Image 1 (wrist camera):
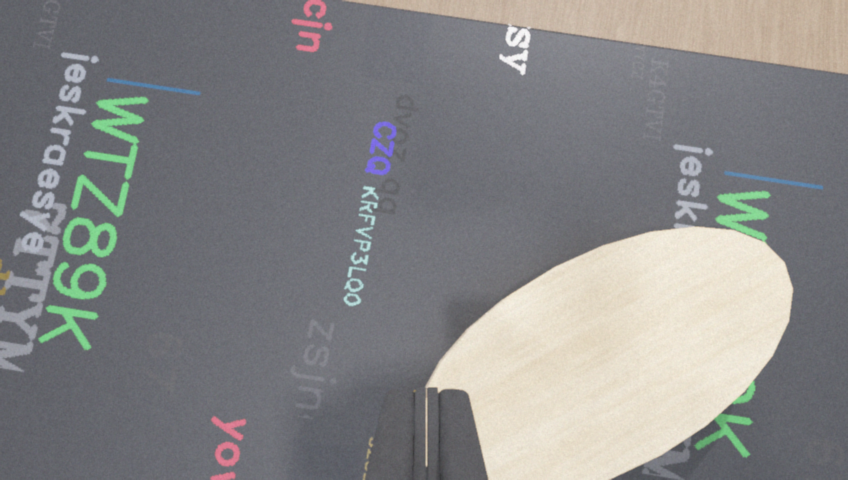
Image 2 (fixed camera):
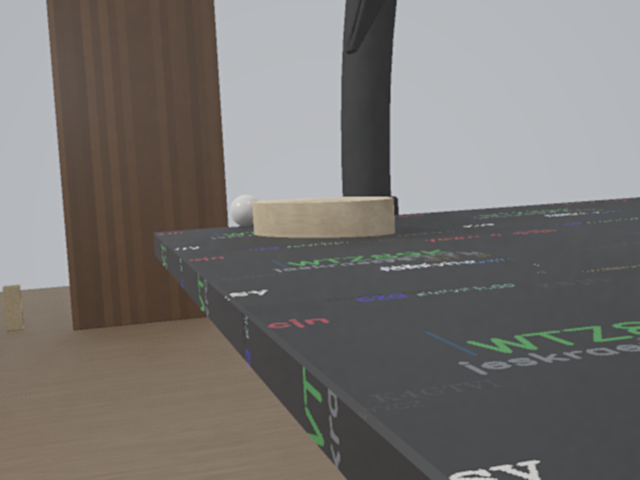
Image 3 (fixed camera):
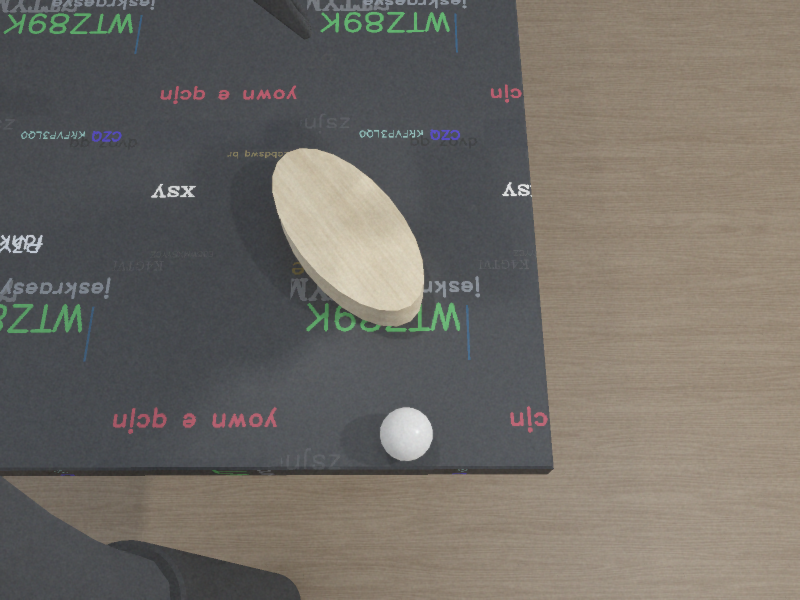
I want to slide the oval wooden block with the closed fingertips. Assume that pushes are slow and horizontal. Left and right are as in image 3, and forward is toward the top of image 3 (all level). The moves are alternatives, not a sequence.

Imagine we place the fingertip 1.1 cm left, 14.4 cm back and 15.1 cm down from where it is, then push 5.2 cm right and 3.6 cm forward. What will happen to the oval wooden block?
It slides, and turns counterclockwise by about 25° (seen from above).

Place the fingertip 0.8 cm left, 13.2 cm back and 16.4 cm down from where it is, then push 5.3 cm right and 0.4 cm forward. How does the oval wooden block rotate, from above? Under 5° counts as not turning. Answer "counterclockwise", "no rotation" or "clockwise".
counterclockwise

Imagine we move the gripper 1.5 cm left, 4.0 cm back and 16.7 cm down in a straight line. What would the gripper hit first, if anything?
The oval wooden block
